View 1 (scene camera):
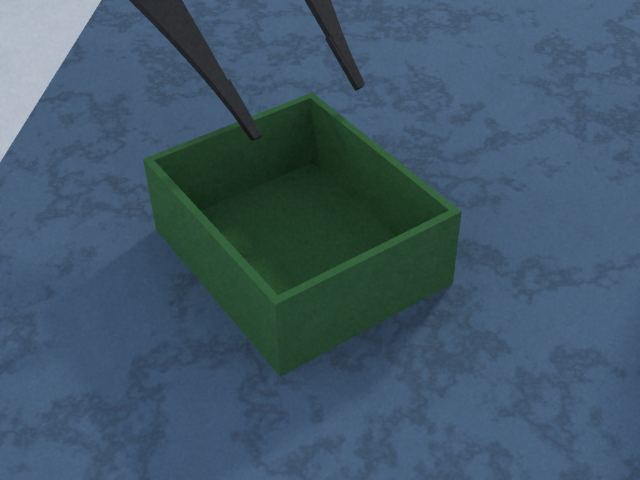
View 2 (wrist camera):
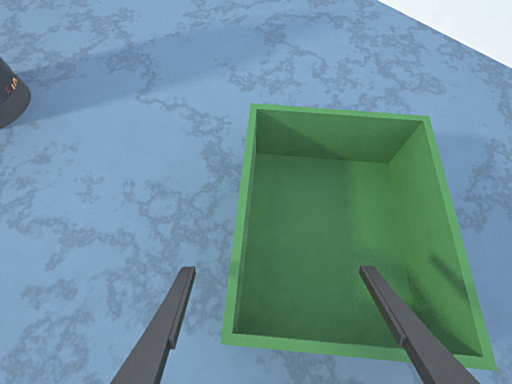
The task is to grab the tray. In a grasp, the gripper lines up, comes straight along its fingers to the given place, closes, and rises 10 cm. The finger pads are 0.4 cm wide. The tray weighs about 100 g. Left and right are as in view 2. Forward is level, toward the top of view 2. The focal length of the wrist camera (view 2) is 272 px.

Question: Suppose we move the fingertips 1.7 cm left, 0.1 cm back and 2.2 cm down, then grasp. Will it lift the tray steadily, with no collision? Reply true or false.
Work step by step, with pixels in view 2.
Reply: Open fingertips: [166, 281] and [304, 280]
Their height above the table: 3.5 cm
Way in: clear.
The fingers overlap it by 1.9 cm from their tips.
Width at the pads: 0.5 cm
Once gripped, the pads press on it head-on.
Weight: about 100 g
Center of mass: [330, 227]
The pads can hold that.
Answer: true

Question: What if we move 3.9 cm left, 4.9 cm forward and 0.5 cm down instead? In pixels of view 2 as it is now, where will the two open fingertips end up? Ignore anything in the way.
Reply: [127, 168] and [258, 167]

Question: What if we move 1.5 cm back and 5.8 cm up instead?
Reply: [123, 293] and [492, 290]

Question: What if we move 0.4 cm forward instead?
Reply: [196, 260] and [357, 258]

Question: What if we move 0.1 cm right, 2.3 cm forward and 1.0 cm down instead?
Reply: [206, 222] and [343, 221]

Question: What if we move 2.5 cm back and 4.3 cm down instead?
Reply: [206, 341] and [336, 339]
